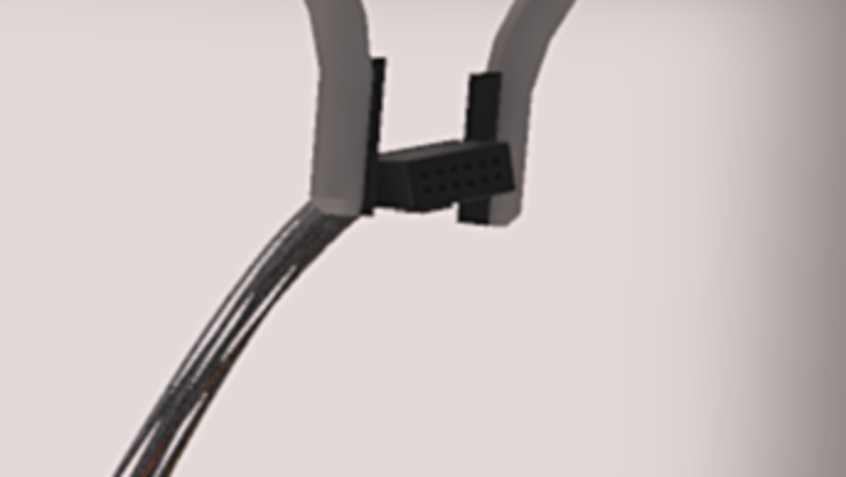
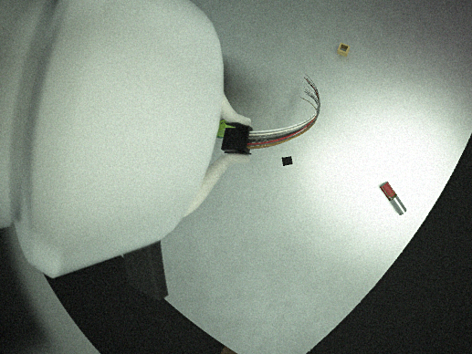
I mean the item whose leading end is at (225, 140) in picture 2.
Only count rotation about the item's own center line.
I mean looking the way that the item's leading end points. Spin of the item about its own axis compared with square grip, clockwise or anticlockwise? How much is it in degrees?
Clockwise, 14 degrees
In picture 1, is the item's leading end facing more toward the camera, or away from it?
Toward
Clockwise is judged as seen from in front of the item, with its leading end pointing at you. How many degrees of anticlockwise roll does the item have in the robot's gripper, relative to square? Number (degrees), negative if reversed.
14
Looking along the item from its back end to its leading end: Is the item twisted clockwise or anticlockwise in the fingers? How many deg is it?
Clockwise, 14 degrees
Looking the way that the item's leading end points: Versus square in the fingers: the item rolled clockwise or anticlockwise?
Clockwise
